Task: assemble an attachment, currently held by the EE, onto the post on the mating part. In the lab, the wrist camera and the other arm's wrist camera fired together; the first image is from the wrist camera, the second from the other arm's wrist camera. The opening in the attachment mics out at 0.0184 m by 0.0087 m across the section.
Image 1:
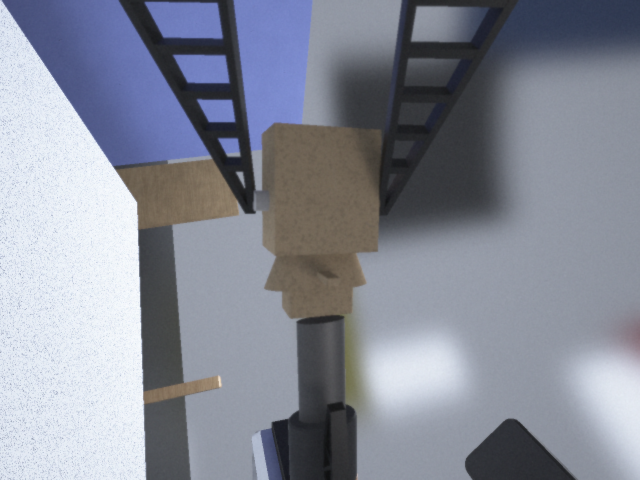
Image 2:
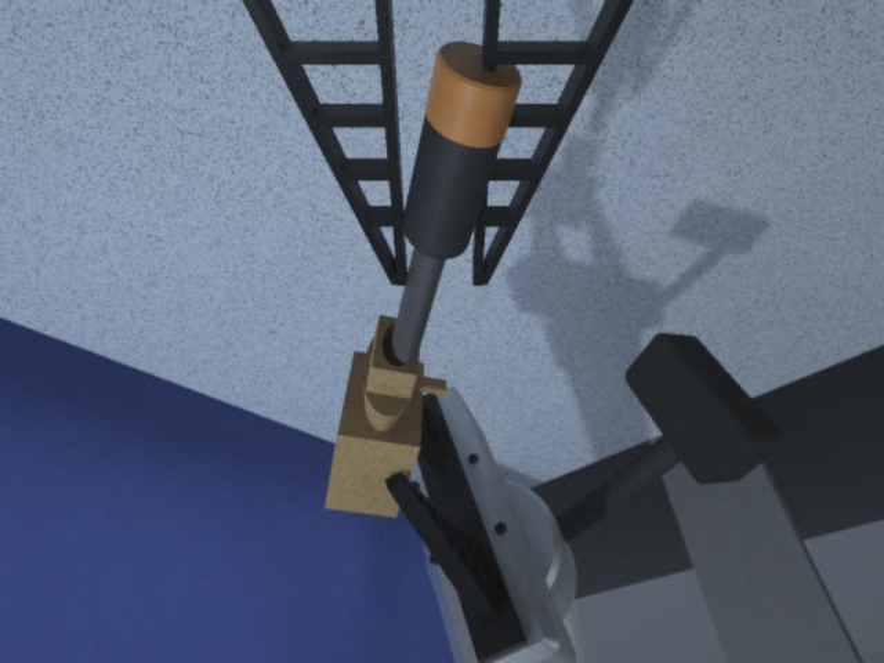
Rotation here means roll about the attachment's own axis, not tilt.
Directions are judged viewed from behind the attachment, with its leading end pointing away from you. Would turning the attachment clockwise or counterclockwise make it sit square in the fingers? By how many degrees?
Clockwise, 18 degrees

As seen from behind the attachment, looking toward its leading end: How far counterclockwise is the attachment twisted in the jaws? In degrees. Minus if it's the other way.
18

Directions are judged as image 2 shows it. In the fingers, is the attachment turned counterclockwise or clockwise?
Clockwise
